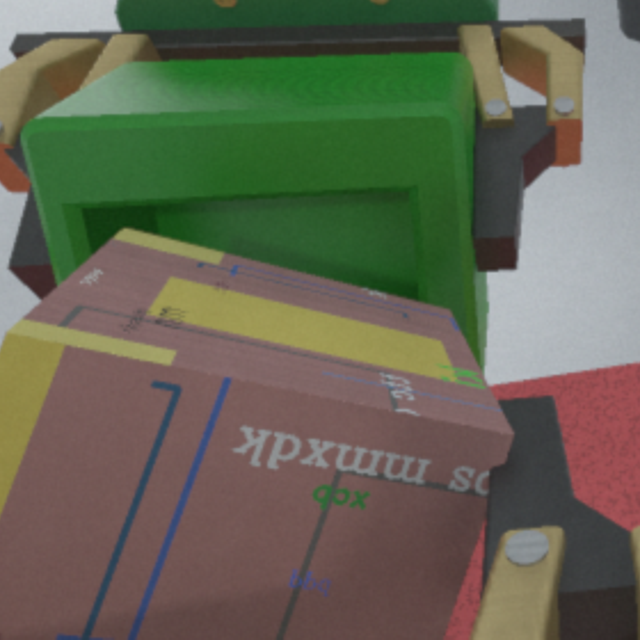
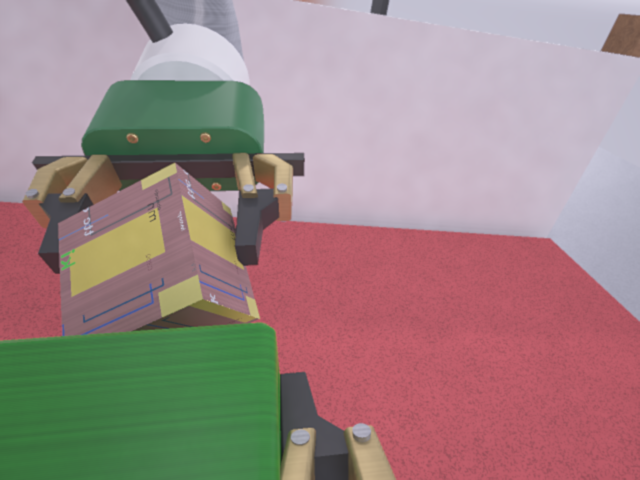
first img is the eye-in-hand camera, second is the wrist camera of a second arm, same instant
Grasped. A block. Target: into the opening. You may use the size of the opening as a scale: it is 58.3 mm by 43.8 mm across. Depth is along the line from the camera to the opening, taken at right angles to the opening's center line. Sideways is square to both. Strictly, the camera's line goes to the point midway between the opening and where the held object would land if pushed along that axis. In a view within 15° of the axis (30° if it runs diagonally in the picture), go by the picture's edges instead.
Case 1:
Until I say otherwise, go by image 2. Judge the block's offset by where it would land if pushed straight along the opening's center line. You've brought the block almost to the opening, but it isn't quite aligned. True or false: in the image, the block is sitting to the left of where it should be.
True

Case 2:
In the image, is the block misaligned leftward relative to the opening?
Yes

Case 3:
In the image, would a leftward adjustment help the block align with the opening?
No

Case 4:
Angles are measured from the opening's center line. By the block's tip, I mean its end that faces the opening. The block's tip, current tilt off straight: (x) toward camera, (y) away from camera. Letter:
y

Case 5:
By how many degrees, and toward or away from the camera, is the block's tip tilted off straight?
10 degrees, away from the camera.

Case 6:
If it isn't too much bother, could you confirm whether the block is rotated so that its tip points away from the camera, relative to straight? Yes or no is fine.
Yes

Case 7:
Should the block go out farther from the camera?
No

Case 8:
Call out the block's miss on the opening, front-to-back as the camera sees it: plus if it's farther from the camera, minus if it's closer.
+4.3 mm

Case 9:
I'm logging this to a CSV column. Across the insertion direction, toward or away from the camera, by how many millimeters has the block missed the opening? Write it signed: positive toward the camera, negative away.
-4.3

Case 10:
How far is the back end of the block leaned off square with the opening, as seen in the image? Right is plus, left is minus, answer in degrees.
-17°

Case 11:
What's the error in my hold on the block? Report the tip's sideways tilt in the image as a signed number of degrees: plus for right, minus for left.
17°

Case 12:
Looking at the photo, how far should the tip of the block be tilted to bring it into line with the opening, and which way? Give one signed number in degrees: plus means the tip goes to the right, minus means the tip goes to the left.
-17°
